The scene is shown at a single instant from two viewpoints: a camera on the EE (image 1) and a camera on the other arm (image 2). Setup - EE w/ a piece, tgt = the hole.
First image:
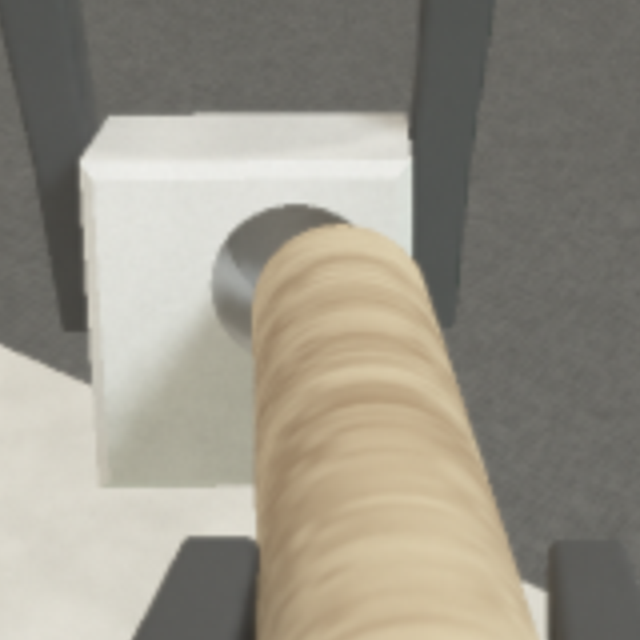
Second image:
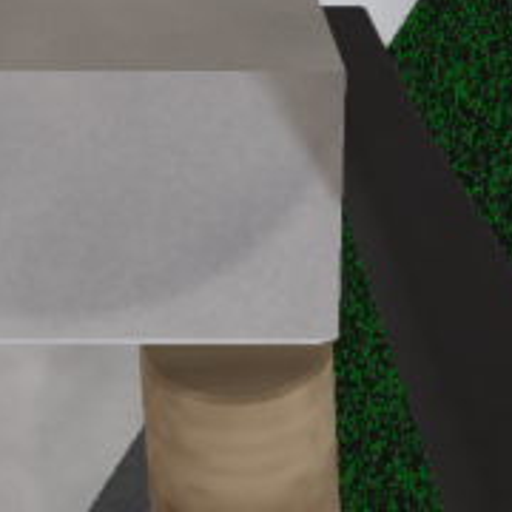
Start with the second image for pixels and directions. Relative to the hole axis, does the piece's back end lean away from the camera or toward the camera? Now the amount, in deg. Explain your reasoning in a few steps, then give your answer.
Tip at (234, 337)
20 mm back along its center line: (243, 486)
If it were straight, that would be at (233, 487)
The difference has a component of 0.6 px away from the camera
At about 5.9 px/mm, that's 0.6 / 5.9 = 0.1 mm
Its back end leans asin(0.1 / 20) = 0° that way
Answer: 0°
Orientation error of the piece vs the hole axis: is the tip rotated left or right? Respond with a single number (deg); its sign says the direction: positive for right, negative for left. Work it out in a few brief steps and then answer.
Tip at (234, 337)
20 mm back along its center line: (243, 486)
If it were straight, that would be at (233, 487)
The difference has a component of 10.6 px right
At about 8.27 px/mm, that's 10.6 / 8.27 = 1.3 mm
Its back end leans asin(1.3 / 20) = 4° that way, so its tip points left
Answer: -4
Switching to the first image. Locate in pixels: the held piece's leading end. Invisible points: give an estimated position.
(340, 307)
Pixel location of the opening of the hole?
(296, 286)
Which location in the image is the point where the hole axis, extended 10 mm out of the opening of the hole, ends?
(294, 310)
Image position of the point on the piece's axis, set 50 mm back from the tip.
(366, 464)
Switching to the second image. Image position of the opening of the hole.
(184, 266)
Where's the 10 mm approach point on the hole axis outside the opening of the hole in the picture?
(184, 344)
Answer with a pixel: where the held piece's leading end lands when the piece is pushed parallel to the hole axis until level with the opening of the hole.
(235, 267)
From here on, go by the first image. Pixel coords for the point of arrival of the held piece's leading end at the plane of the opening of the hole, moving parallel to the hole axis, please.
(340, 285)
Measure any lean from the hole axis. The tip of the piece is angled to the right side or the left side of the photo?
It is angled to the left side.
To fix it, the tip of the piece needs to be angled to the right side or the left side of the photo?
It needs to be angled to the right side.
